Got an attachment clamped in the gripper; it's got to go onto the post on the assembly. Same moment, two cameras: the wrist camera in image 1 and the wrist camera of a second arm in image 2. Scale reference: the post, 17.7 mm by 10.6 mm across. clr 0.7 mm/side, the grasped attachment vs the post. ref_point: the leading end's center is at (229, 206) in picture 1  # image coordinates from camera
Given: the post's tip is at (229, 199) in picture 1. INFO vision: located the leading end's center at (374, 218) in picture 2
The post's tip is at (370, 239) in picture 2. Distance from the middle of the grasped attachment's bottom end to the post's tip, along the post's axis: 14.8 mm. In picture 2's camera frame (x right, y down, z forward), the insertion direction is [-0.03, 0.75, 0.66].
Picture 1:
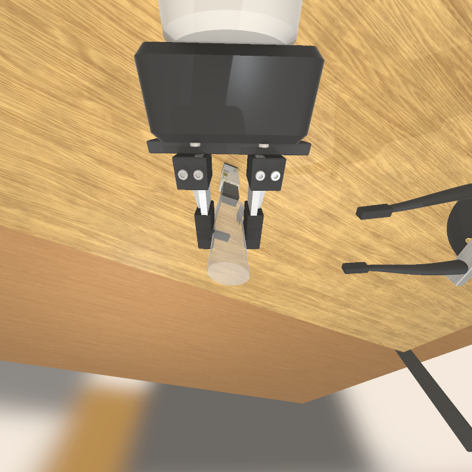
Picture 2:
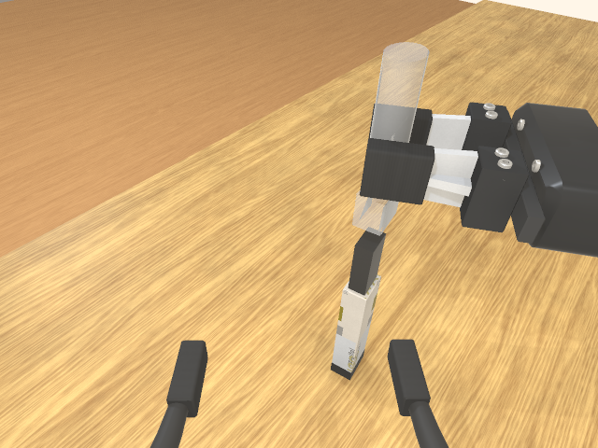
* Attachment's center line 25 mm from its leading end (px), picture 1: (229, 218)
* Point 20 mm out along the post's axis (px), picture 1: (229, 208)
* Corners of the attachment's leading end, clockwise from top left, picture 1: (220, 194), (243, 202), (237, 216), (215, 209)
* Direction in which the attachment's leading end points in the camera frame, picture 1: [-0.01, -0.57, 0.82]
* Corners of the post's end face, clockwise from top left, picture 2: (368, 226), (386, 233), (373, 252), (354, 245)
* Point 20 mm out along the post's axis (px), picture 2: (376, 210)
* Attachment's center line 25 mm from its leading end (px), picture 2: (382, 179)
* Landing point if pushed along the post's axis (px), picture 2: (370, 239)
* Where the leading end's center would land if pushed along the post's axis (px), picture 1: (229, 199)
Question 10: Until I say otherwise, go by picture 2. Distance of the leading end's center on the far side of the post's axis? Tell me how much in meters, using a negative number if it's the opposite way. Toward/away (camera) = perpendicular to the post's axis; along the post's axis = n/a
0.0000
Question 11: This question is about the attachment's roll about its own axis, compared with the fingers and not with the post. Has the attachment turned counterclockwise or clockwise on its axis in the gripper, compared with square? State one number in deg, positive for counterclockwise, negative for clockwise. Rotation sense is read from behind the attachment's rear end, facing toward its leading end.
-19
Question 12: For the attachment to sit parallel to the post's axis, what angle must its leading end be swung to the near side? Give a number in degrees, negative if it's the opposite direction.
0
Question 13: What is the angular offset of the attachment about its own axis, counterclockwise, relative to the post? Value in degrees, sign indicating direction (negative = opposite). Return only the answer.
0
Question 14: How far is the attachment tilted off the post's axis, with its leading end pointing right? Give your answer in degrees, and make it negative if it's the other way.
0
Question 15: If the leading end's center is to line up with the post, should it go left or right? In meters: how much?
0.0001 m right
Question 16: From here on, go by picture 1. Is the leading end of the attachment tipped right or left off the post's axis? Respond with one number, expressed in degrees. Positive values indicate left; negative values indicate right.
0
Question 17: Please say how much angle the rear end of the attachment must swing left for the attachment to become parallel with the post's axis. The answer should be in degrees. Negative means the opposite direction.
0
